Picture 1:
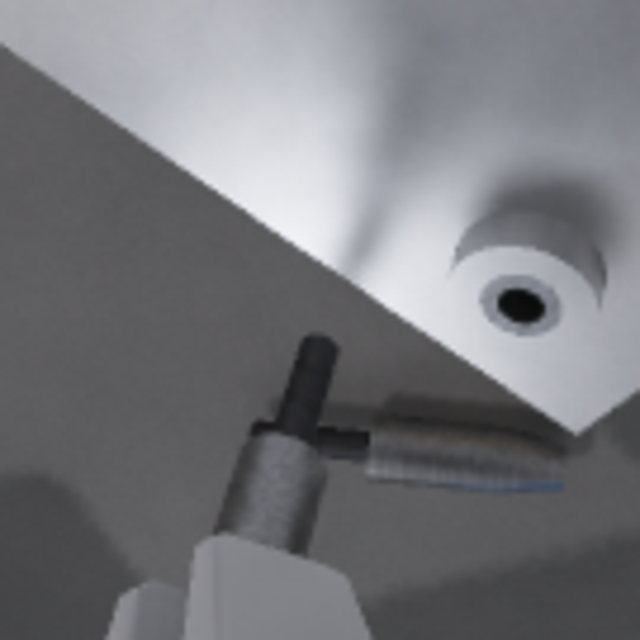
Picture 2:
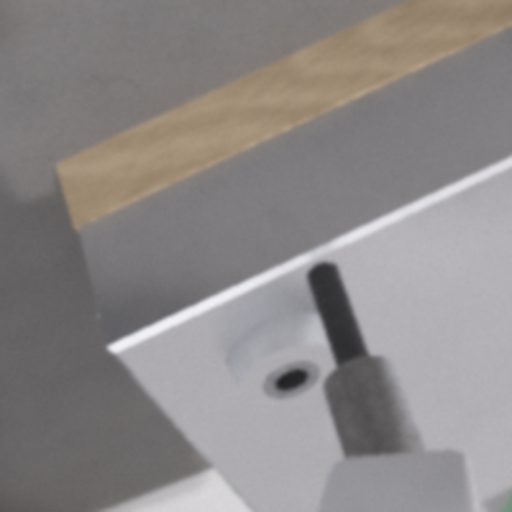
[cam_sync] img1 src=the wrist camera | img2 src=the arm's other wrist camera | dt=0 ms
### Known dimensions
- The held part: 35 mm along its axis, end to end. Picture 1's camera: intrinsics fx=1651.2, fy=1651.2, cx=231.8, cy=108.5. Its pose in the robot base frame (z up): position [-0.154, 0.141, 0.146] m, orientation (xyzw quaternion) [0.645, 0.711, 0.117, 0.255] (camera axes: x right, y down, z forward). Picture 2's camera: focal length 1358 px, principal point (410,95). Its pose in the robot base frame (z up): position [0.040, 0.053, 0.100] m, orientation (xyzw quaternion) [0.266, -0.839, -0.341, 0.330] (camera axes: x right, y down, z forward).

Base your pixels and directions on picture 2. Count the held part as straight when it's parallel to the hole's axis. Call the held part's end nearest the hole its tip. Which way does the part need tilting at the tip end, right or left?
Left
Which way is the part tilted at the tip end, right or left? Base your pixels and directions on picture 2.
Right
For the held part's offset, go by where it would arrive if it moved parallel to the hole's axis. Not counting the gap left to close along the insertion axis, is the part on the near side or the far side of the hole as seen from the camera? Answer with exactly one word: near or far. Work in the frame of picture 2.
near
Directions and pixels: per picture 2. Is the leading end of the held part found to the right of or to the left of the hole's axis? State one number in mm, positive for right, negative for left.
+7.1
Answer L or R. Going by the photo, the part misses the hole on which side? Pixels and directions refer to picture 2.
R
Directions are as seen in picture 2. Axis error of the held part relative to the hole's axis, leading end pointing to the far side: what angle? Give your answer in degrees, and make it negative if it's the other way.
-1
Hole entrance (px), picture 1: (520,305)
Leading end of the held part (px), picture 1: (320,344)
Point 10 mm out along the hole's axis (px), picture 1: (500,393)
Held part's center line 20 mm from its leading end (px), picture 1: (265,524)
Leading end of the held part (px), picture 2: (321,269)
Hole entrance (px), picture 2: (291,379)
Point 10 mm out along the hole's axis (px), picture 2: (317,453)
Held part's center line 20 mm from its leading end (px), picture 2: (377,430)
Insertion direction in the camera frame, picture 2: [-0.34, -0.66, 0.67]
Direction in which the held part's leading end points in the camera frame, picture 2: [-0.31, -0.68, 0.66]
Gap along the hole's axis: 0.2 mm
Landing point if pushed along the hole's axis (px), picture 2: (320,268)
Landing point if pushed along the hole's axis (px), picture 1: (321,343)
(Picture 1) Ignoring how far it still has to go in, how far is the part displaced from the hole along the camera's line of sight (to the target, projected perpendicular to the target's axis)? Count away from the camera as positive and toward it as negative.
+11.5 mm
